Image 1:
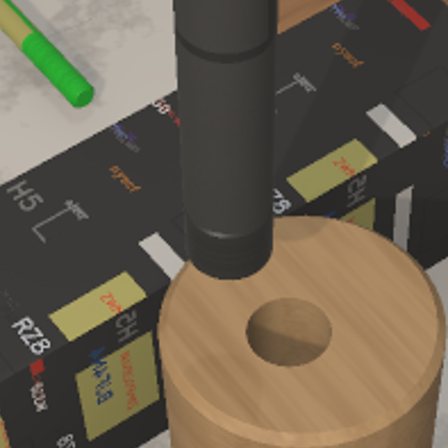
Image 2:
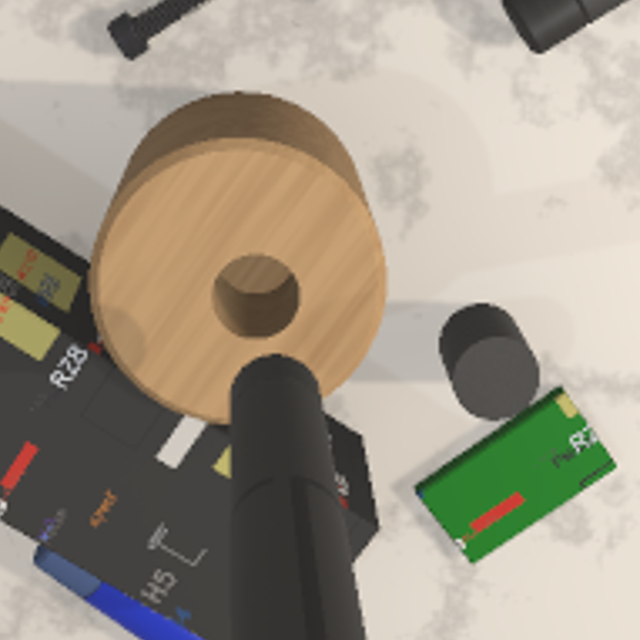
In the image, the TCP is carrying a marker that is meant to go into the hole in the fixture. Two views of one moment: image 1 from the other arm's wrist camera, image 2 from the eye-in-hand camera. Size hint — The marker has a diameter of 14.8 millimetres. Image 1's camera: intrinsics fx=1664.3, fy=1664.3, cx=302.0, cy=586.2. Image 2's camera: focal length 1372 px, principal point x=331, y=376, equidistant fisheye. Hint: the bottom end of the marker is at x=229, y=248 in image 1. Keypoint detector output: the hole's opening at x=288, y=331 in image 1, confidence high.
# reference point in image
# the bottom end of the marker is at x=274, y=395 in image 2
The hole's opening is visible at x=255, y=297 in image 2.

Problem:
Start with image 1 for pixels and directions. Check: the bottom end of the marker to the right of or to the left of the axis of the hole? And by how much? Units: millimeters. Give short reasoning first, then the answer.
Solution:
Leading end at x=229, y=248, hole at x=288, y=331
Gap along the axis ≈ 22.8 mm
Pushed straight in, it lands at x=233, y=330
Its miss has a component of 55.4 px left
Scale that way ≈ 5.5 px/mm
Offset = 55.4 / 5.5 = 10.1 mm
Answer: Left, 10.1 mm

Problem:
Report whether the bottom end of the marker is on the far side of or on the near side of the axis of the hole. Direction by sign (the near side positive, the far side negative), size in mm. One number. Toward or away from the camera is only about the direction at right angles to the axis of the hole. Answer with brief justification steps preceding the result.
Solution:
Image 1: leading end at x=229, y=248, hole at x=288, y=331
Image 2: leading end at x=274, y=395, hole at x=255, y=297
Let g be the gap along the axis, d the offset away from image 1's camera, and s the offset to the right in image 1
s ≈ -10.1 mm
In image 1 it looks 14.0 mm out along the axis: 0.6 g + 0.8 d + 0.02 s = 14.0
In image 2 it looks 3.0 mm across the axis (right is positive): -0.94 d - 0.34 s = 3.0
Solving: g = 23.1 mm, d = 0.5 mm
Answer: -0.5

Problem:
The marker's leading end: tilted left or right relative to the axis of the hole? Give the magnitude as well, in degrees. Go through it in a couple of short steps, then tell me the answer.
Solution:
Leading end at x=229, y=248
50 mm back along its center line: x=226, y=26
If it were straight, that would be at x=217, y=20
The difference has a component of 8.3 px right
At about 6.99 px/mm, that's 8.3 / 6.99 = 1.2 mm
Its tail end leans asin(1.2 / 50) = 1° that way, so its leading end points left
Answer: Left, 1°

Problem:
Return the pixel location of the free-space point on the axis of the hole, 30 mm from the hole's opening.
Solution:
x=288, y=221

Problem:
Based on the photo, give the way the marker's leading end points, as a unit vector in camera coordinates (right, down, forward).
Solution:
[-0.03, 0.45, 0.89]

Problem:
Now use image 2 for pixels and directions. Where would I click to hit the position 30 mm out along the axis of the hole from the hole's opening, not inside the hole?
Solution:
x=256, y=355

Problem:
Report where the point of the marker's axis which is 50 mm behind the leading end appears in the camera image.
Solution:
x=287, y=526

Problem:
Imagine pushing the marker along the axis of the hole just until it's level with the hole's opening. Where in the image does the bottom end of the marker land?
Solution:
x=272, y=349

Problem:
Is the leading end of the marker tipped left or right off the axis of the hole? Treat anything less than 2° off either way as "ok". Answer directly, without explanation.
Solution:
ok

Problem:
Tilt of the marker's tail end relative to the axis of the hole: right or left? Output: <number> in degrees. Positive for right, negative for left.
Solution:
1
